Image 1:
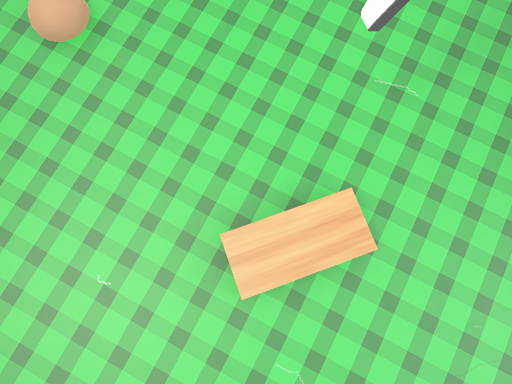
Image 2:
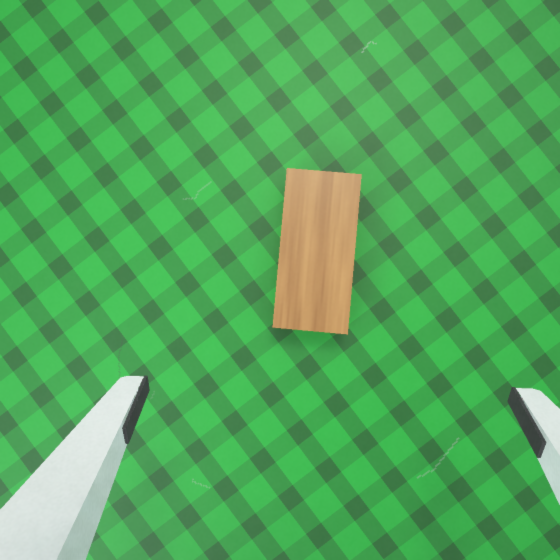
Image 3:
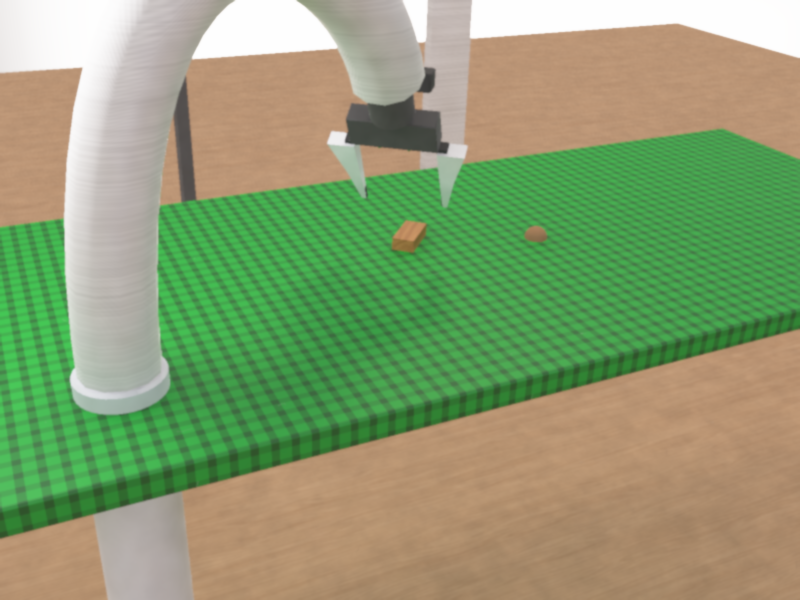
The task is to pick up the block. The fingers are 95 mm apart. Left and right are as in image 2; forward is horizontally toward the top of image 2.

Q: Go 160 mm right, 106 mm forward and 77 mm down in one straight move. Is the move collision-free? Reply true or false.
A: false
